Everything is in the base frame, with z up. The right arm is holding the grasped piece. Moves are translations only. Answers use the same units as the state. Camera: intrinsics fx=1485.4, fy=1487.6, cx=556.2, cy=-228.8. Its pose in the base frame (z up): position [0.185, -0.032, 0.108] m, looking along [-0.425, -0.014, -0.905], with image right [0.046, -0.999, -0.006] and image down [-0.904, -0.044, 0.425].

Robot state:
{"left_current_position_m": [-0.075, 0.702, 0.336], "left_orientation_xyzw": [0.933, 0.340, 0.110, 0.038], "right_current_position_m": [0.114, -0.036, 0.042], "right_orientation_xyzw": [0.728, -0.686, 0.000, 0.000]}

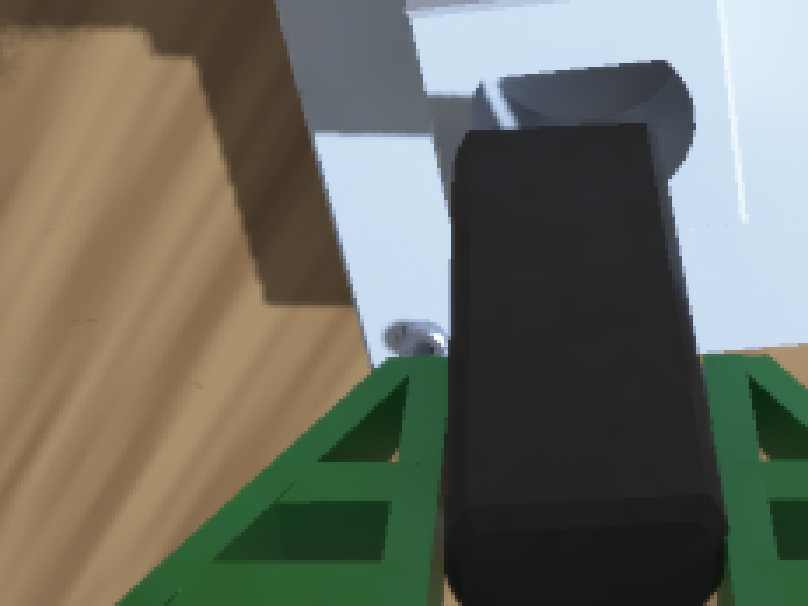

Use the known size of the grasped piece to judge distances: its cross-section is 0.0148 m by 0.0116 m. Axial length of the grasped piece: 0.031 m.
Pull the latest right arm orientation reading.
[0.728, -0.686, 0.000, 0.000]
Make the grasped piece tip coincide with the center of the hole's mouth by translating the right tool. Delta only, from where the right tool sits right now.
[0.002, -0.002, -0.002]
